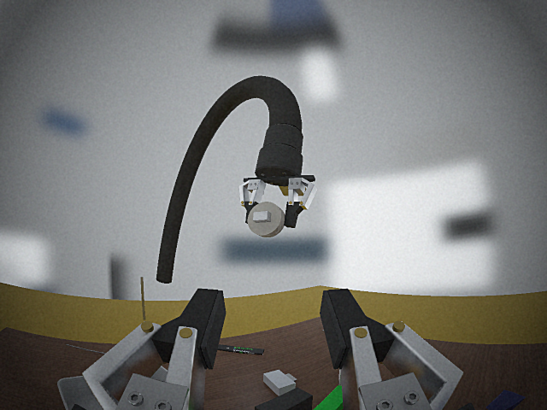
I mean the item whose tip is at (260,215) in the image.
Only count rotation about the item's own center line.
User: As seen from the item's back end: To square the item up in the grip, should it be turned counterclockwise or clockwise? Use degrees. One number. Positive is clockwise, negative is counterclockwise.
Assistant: -6
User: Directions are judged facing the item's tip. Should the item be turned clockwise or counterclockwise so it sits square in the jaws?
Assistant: Clockwise
